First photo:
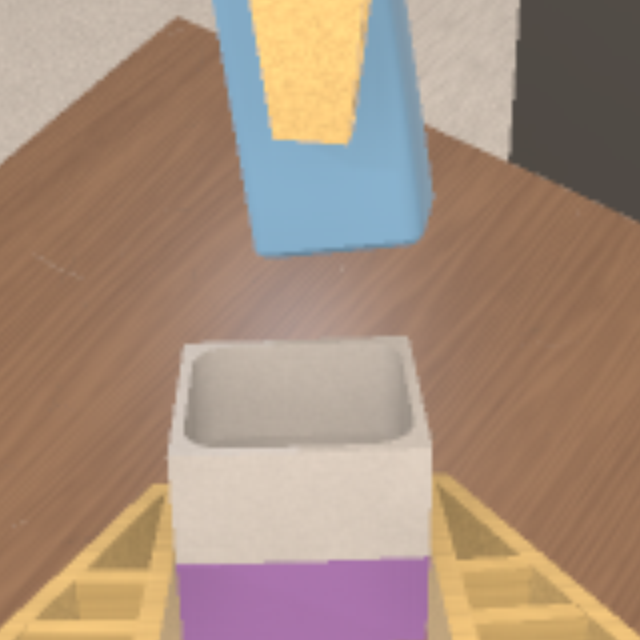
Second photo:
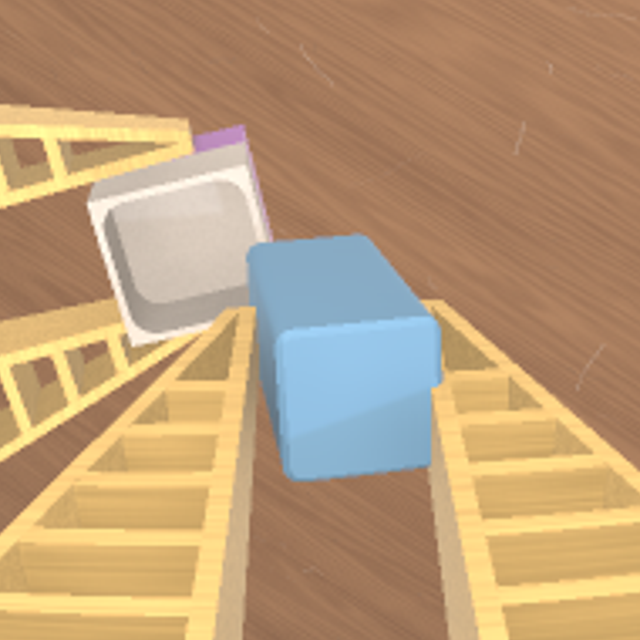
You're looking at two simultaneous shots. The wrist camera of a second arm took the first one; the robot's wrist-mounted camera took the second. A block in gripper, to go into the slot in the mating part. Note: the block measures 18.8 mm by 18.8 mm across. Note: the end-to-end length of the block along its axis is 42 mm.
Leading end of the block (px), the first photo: (348, 229)
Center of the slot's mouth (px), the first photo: (297, 391)
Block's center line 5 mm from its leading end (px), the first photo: (342, 187)
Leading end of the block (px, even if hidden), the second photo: (312, 298)
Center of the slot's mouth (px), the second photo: (187, 258)
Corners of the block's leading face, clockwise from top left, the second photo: (250, 247), (366, 237), (370, 346), (258, 357)
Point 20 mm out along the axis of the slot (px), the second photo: (183, 312)
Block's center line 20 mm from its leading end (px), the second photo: (332, 340)
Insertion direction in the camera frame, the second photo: [-0.06, -0.27, 0.96]
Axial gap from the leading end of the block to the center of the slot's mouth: 11.3 mm
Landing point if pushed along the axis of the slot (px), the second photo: (306, 269)
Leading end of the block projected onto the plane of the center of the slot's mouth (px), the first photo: (350, 319)
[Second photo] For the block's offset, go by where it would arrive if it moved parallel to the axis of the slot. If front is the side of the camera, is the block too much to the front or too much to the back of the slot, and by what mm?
Too much to the back, 3.0 mm.
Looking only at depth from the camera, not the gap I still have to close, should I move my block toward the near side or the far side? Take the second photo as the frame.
Toward the near side.
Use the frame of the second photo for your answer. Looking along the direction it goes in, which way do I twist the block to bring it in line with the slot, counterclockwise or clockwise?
Twist it 11° counterclockwise.
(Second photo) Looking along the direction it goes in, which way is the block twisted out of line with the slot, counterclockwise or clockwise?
It's twisted 11° clockwise out of line.
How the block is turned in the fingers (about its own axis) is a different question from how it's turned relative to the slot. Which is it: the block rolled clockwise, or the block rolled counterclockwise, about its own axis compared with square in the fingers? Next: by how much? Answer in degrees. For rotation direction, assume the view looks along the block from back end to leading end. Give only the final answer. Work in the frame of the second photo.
1 degree counterclockwise
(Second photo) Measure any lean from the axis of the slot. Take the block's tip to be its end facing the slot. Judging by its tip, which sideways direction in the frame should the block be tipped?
Right
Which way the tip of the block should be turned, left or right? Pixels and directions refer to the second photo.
It should be turned to the right.
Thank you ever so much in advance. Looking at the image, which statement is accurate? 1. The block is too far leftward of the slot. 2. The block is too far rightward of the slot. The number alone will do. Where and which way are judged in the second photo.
2
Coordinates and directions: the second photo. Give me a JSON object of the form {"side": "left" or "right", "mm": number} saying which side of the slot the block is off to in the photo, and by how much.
{"side": "right", "mm": 18.8}
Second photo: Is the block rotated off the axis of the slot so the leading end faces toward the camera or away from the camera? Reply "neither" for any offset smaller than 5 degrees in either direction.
Away
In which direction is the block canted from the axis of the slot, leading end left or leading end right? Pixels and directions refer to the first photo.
Right
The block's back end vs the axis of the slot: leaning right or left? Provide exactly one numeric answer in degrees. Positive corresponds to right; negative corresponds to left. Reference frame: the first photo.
-7
